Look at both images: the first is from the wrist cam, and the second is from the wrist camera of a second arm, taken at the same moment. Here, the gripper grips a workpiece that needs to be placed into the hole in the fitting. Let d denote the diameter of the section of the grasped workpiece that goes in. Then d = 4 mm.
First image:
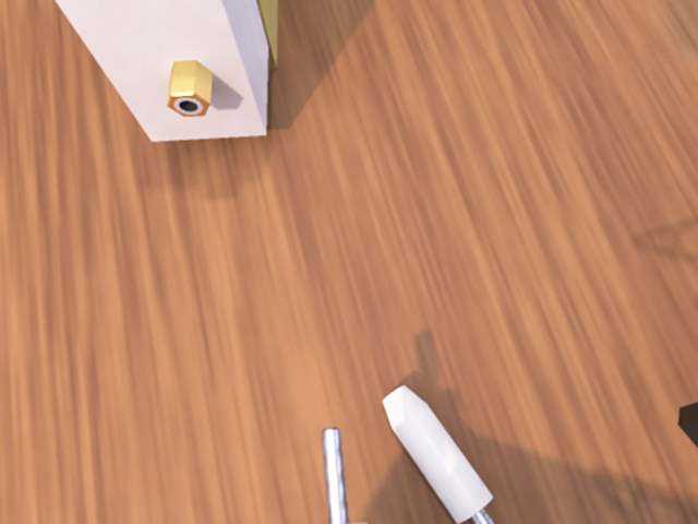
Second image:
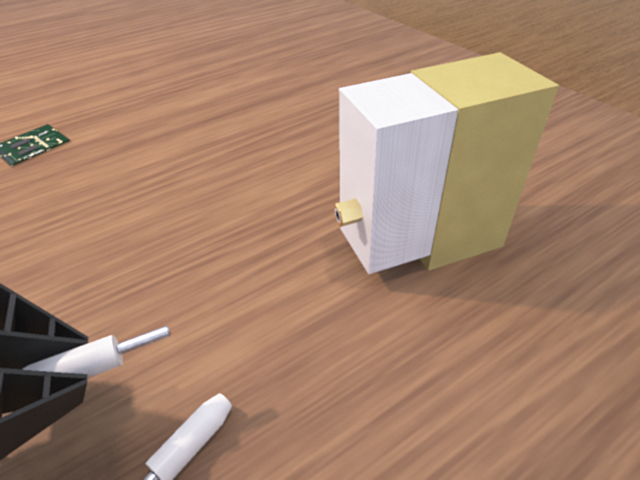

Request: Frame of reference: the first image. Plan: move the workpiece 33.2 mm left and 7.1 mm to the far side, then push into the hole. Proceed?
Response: Not yet. Tilt the workpiece's rear end 4° left, pivoting on its tip. Then make that move, and push it straight in.
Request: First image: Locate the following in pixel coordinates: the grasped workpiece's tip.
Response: (330, 427)
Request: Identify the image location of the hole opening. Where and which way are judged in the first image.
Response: (188, 106)
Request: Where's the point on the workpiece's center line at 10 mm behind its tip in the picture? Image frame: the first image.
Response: (335, 481)
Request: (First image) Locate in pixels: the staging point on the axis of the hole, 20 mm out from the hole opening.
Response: (182, 176)
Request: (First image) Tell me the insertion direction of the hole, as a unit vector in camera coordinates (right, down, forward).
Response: [-0.03, -0.94, 0.35]
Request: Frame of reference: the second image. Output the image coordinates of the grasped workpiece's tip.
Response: (169, 330)
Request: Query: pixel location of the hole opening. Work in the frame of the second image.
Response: (337, 215)
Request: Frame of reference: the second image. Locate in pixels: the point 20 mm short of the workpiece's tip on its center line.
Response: (111, 352)
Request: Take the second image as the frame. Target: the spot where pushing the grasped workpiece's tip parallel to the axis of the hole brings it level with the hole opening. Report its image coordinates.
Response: (370, 267)
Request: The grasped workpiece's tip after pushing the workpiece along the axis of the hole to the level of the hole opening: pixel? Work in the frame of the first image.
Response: (324, 99)
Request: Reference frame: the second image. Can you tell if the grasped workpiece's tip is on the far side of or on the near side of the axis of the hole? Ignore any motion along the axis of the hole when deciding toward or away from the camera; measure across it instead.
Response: Near side
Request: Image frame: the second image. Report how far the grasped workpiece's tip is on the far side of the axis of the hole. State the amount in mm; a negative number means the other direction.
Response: -23.1
